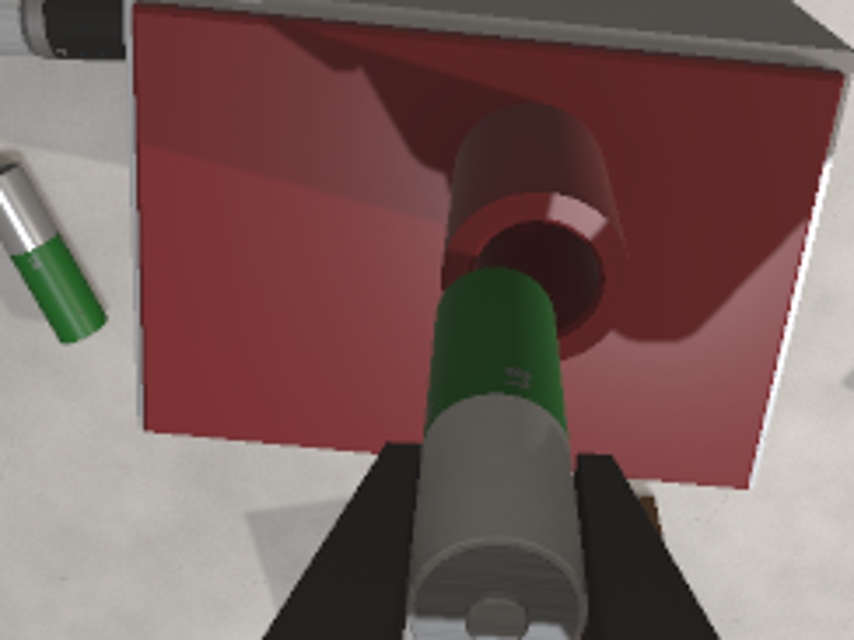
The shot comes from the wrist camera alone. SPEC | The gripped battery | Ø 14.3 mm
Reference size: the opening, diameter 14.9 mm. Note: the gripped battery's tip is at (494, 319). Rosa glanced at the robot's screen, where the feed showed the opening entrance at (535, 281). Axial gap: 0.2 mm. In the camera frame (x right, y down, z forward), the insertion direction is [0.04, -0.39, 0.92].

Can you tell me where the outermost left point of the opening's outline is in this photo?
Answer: (473, 282)
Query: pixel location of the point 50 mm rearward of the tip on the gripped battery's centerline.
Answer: (497, 614)
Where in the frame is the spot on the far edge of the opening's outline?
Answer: (536, 336)
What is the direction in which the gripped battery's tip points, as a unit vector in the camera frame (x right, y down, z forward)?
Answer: [0.02, -0.39, 0.92]
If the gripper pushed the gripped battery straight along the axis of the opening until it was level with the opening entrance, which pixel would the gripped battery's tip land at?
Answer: (494, 319)
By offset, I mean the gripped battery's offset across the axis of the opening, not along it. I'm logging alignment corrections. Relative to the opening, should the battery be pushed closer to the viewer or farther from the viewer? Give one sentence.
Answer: It should be pushed closer to the viewer.
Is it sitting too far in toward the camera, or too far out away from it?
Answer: Too far out away from it
